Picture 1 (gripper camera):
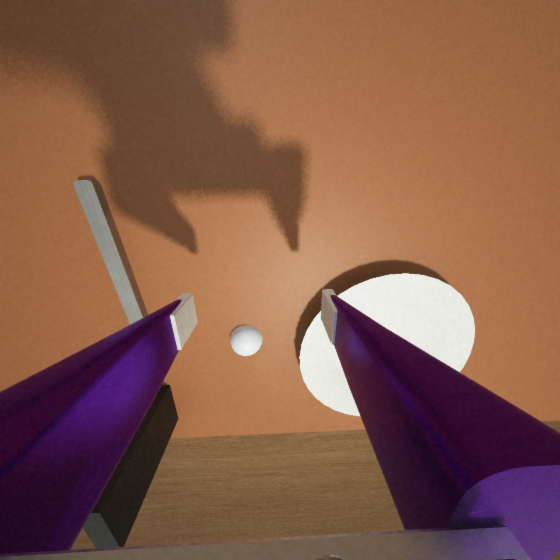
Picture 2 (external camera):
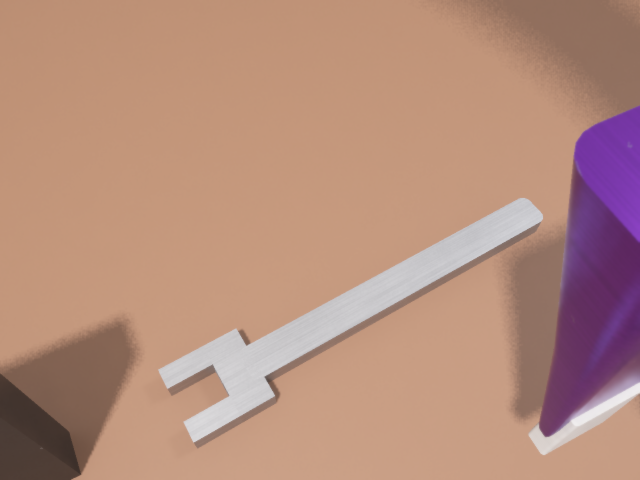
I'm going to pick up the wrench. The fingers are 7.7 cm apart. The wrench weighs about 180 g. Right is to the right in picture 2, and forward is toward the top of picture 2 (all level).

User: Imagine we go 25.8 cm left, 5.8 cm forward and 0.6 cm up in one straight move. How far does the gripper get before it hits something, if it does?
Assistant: About 23.7 cm
